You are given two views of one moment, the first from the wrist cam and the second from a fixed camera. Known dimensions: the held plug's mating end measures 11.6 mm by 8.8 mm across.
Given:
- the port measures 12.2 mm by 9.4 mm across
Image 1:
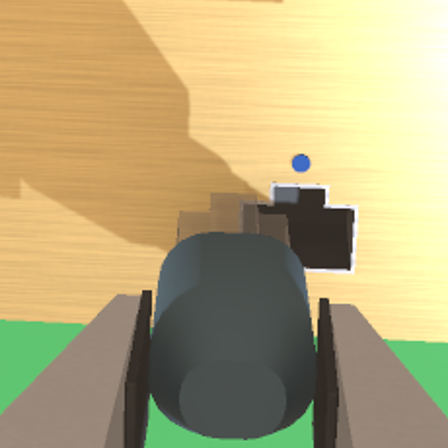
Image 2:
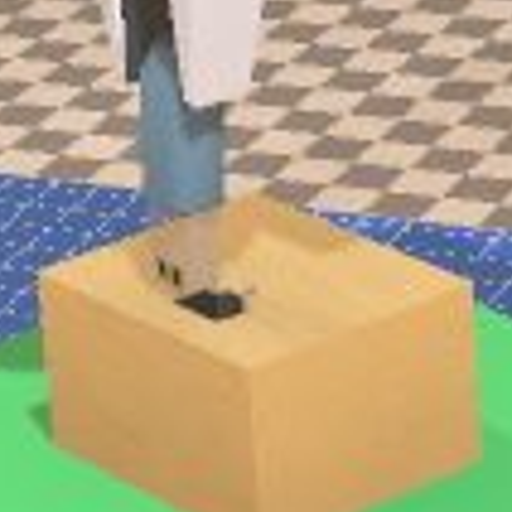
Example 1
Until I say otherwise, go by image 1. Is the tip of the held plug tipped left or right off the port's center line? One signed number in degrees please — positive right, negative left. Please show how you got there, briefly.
Tip at (231, 240)
30 mm back along its center line: (232, 341)
If it were straight, that would be at (220, 354)
The difference has a component of 11.4 px right
At about 10.94 px/mm, that's 11.4 / 10.94 = 1.0 mm
Its rear end leans asin(1.0 / 30) = 2° that way, so its tip points left
Answer: -2
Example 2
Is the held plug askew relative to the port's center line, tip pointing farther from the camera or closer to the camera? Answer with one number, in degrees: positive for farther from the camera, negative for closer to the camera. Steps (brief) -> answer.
Tip at (231, 240)
30 mm back along its center line: (232, 341)
If it were straight, that would be at (220, 354)
The difference has a component of 13.6 px closer to the camera
At about 10.02 px/mm, that's 13.6 / 10.02 = 1.4 mm
Its rear end leans asin(1.4 / 30) = 3° that way, so its tip points farther from the camera
Answer: +3
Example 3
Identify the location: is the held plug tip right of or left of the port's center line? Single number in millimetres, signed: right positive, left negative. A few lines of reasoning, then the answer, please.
Tip at (231, 240), port at (297, 237)
Gap along the axis ≈ 2.5 mm
Pushed straight in, it lands at (232, 232)
Its miss has a component of 64.9 px left
Scale that way ≈ 9.07 px/mm
Offset = 64.9 / 9.07 = 7.2 mm
Answer: -7.2
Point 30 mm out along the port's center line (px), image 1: (298, 348)
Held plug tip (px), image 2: (184, 280)
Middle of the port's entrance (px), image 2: (211, 306)
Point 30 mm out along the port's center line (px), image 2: (198, 141)
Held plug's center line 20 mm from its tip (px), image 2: (183, 171)
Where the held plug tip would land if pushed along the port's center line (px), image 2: (186, 294)
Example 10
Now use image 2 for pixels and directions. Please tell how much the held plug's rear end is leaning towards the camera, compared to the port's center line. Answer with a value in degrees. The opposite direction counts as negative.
0
